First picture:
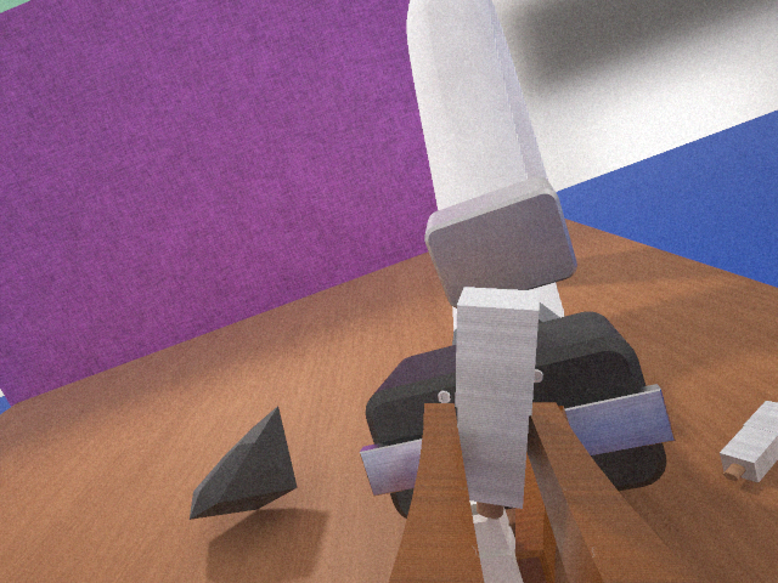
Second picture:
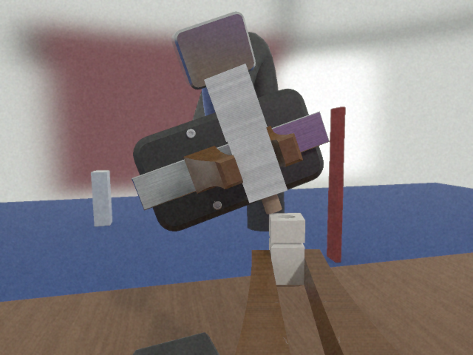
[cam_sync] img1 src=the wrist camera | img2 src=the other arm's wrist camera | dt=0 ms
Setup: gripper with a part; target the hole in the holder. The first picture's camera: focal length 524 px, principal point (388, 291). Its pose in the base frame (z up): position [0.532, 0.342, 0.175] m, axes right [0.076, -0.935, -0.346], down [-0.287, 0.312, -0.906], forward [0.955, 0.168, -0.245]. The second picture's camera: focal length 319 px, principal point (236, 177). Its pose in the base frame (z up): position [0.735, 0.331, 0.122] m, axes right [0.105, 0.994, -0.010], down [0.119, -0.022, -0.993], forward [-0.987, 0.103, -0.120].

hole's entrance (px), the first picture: (474, 509)
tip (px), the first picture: (489, 512)
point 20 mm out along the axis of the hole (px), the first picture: (446, 431)
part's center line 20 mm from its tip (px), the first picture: (493, 432)
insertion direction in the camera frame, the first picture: [0.34, 0.92, 0.20]
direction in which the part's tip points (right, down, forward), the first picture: [0.03, 0.94, 0.33]
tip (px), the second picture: (274, 211)
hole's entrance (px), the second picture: (286, 216)
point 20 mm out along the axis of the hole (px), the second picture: (287, 157)
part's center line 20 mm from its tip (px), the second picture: (255, 157)
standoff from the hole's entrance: 1 mm
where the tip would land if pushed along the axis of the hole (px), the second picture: (274, 214)
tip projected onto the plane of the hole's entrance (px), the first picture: (491, 516)

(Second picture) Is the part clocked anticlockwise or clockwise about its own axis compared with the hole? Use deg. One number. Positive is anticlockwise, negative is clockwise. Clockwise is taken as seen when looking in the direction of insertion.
-3.6

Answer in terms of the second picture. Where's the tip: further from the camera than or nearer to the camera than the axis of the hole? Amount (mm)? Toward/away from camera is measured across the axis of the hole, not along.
further, 3 mm

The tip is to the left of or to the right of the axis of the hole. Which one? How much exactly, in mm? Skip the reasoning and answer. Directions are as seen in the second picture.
left, 4 mm

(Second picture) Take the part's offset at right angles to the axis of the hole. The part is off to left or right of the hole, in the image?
Left

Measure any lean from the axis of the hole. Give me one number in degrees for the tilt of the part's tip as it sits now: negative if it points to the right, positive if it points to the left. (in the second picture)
-19.1°

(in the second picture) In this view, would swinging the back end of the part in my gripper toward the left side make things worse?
Yes

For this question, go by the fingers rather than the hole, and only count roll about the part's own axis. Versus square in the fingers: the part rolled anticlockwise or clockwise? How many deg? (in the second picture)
clockwise, 12.8°

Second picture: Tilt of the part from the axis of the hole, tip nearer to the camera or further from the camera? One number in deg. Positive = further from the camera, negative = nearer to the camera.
-0.5

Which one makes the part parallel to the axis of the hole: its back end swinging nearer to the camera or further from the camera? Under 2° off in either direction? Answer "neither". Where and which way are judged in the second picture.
neither

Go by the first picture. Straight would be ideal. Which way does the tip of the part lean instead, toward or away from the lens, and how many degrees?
Away from the lens, 8.0°

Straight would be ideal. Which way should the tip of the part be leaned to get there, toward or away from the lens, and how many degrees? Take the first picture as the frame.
Toward the lens, 8.0°
